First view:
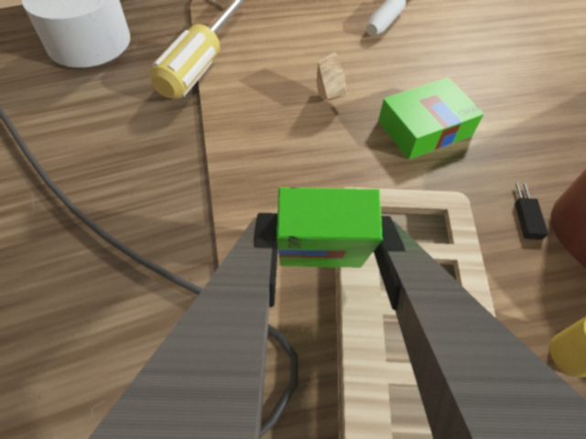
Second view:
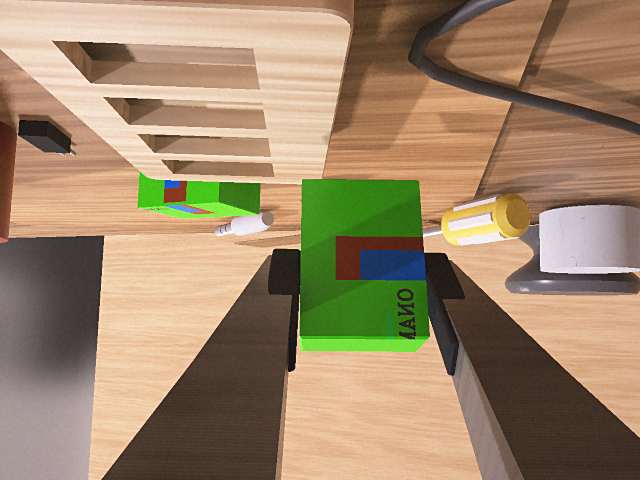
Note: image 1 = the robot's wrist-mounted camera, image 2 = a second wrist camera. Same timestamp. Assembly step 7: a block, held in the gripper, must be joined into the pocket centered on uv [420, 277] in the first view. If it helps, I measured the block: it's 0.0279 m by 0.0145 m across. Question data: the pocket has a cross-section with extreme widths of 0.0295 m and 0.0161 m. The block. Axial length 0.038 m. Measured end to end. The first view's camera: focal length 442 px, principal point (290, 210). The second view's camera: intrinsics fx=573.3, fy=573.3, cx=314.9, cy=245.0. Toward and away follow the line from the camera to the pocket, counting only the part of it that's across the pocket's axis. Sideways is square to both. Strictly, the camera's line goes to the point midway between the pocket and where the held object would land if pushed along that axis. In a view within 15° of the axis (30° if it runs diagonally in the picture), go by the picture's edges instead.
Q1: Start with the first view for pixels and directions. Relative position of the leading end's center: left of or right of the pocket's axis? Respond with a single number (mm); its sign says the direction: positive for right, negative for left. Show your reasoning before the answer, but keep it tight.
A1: Leading end at (320, 247), pocket at (420, 277)
Gap along the axis ≈ 8.9 mm
Pushed straight in, it lands at (318, 258)
Its miss has a component of 101.9 px left
Scale that way ≈ 2.81 px/mm
Offset = 101.9 / 2.81 = 36.3 mm
So: -36.3
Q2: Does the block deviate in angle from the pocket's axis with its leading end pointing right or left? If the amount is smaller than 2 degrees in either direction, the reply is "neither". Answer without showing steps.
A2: left
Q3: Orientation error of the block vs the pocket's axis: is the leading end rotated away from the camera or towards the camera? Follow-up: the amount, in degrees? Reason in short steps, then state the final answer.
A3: Leading end at (320, 247)
30 mm back along its center line: (326, 221)
If it were straight, that would be at (328, 197)
The difference has a component of 21.4 px towards the camera
At about 2.87 px/mm, that's 21.4 / 2.87 = 7.5 mm
Its back end leans asin(7.5 / 30) = 14° that way, so its leading end points away from the camera
So: away, 14 degrees
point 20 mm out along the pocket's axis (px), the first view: (436, 250)
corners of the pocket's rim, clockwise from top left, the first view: (377, 255), (457, 259), (465, 300), (381, 296)
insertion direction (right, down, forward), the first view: [-0.02, 0.56, 0.83]
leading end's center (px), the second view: (357, 192)
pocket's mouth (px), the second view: (208, 146)
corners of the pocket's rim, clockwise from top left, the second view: (136, 133), (268, 138), (271, 156), (154, 153)
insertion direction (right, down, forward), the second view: [0.03, -0.99, 0.11]
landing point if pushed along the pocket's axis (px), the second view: (358, 157)
